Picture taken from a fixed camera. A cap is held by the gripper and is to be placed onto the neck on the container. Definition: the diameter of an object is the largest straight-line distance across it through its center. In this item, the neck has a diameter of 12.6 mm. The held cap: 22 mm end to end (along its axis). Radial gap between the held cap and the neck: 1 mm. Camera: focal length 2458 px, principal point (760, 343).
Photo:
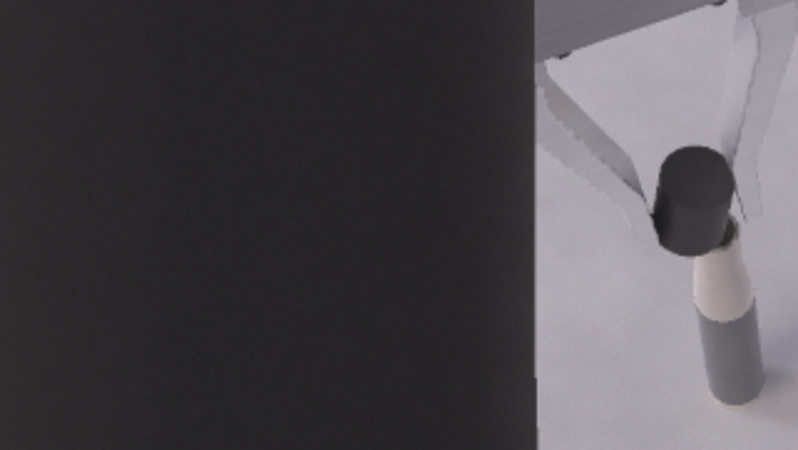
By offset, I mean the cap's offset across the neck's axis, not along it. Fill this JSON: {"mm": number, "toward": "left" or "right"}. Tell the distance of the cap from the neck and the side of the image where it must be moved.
{"mm": 6.7, "toward": "right"}

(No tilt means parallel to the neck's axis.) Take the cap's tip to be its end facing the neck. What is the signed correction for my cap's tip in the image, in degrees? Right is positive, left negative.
11.0°
